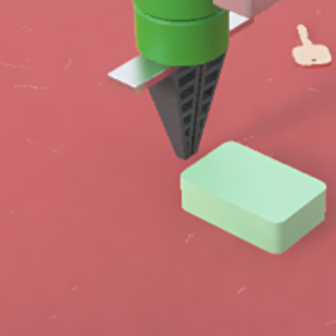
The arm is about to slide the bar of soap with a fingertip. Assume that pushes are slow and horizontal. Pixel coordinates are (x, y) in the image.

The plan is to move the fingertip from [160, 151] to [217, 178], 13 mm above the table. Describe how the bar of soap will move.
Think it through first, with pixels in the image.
In the image, it goes mostly right.
The center of mass is at [253, 196].
The push's line passes through the center of mass.
Pushing right, through the center of mass, slides it with almost no turn.
Answer: It slides along with almost no turn.
